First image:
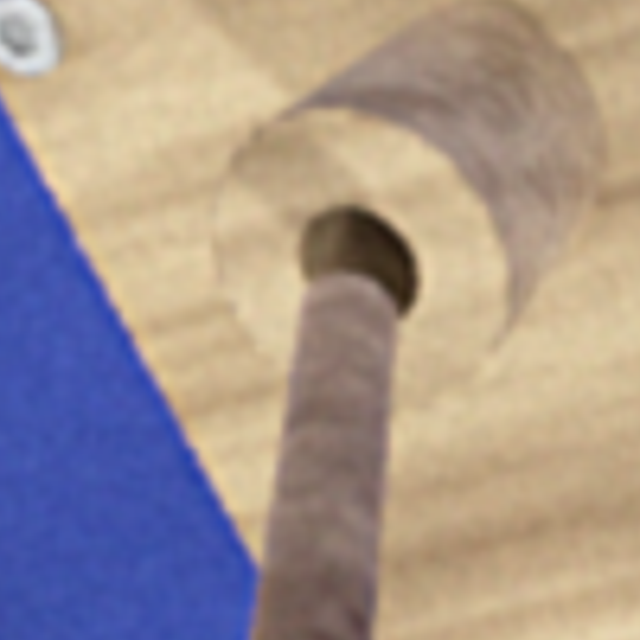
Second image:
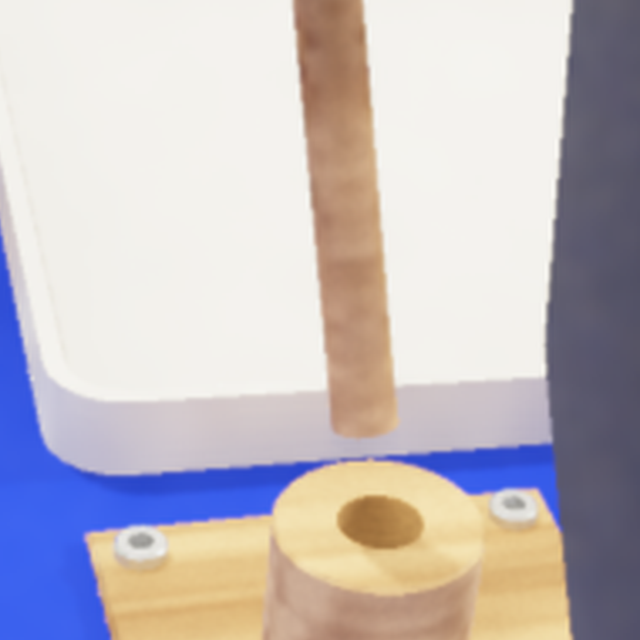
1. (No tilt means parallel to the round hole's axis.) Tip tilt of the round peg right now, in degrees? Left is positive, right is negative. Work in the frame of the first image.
+10°

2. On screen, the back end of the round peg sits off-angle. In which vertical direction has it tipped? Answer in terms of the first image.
Down

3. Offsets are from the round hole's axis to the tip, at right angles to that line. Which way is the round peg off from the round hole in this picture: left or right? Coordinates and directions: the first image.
right

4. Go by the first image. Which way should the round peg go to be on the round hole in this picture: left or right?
left

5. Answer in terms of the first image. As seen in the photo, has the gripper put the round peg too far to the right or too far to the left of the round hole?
It has put it too far to the right.
